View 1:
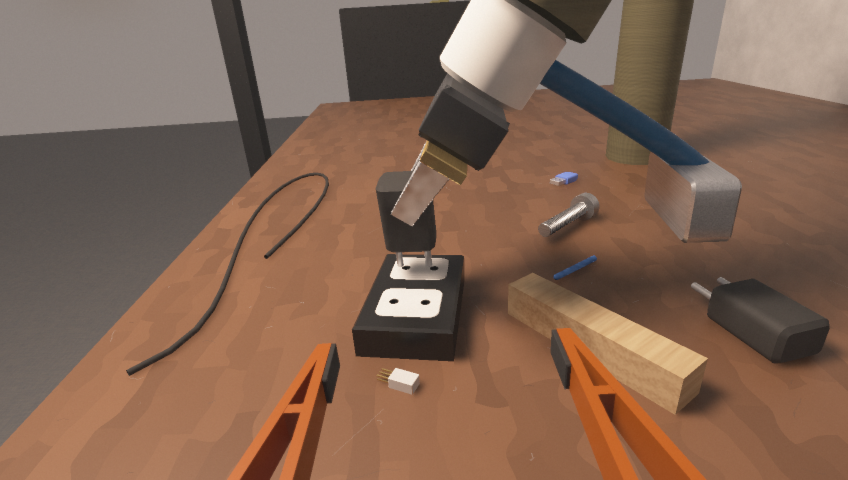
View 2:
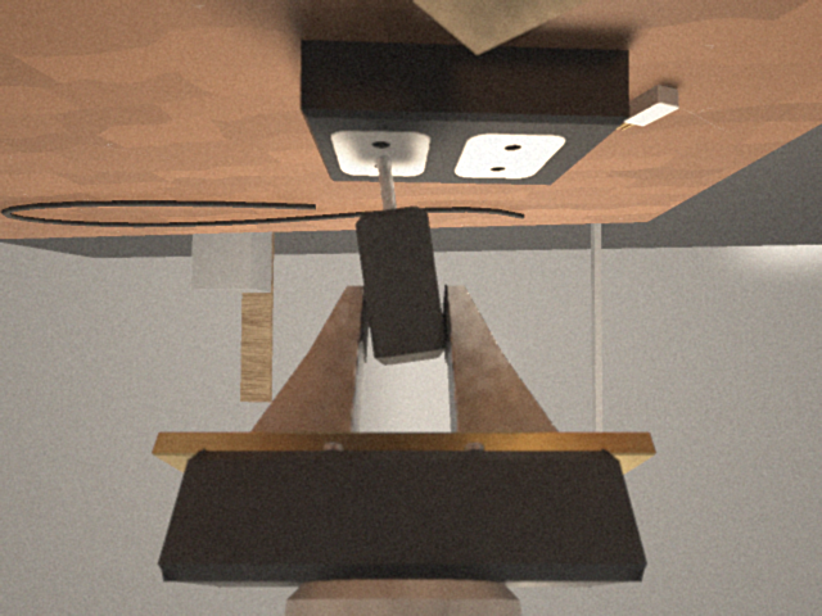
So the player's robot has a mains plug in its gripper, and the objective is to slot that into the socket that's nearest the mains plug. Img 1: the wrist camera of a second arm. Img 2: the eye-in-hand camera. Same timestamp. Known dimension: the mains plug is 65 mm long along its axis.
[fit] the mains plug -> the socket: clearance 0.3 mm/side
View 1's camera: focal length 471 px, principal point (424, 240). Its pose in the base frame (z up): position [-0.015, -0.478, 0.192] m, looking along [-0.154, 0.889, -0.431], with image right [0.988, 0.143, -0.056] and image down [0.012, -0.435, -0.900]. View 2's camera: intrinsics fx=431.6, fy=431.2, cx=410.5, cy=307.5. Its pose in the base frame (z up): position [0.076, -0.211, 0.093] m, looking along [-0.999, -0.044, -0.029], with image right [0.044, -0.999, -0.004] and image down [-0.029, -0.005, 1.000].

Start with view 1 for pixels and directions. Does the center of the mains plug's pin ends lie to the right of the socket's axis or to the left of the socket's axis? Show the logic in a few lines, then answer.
Tip at (414, 265), socket at (420, 267)
Gap along the axis ≈ 2.5 mm
Pushed straight in, it lands at (415, 268)
Its miss has a component of 5.1 px to the left
Scale that way ≈ 1.5 px/mm
Offset = 5.1 / 1.5 = 3.4 mm
Final answer: left
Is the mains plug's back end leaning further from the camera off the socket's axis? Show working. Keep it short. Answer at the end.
If it were straight, the mains plug would be seen about 61° from end-on
It's seen about 54° from end-on
Its back end leans 61 - 54 = 7° nearer to the camera, so its tip points further from the camera
Final answer: no
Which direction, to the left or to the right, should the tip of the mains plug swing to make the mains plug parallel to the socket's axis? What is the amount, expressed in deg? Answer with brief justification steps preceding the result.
Tip at (414, 265)
50 mm back along its center line: (405, 199)
If it were straight, that would be at (409, 194)
The difference has a component of 4.0 px to the left
At about 1.63 px/mm, that's 4.0 / 1.63 = 2.5 mm
Its back end leans asin(2.5 / 50) = 3° that way, so its tip points to the right
Final answer: left, 3°
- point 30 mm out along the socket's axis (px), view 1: (417, 226)
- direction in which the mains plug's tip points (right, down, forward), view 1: [0.10, 0.83, 0.55]
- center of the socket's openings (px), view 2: (381, 156)
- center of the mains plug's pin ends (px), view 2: (384, 167)
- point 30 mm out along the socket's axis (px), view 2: (381, 247)
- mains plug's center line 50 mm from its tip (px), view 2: (405, 314)
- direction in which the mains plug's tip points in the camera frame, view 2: [-0.14, -0.99, 0.00]
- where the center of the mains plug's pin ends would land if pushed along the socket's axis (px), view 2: (384, 160)
